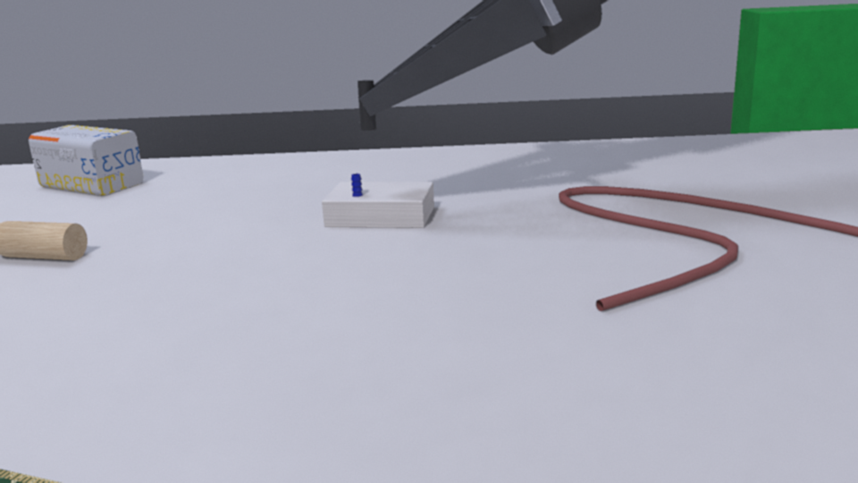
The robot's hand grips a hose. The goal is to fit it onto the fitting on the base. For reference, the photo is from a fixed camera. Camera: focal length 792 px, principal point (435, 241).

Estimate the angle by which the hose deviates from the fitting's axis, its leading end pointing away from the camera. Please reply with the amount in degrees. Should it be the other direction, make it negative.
-6
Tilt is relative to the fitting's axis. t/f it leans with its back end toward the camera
false
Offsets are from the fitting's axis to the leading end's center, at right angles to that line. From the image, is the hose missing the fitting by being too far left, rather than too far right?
No
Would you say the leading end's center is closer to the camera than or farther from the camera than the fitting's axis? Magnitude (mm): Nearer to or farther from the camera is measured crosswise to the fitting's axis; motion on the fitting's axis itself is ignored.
Hard to tell from this view: somewhere between 0 mm and 11 mm farther. A closer look or another angle would help.
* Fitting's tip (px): (355, 174)
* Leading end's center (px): (368, 129)
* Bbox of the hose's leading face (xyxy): [360, 128, 376, 130]
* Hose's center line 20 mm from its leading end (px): (366, 98)
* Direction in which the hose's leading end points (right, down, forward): [0.04, 0.97, 0.24]
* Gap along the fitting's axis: 29 mm
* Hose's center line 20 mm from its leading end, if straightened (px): (366, 99)
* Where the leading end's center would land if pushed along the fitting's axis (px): (371, 172)
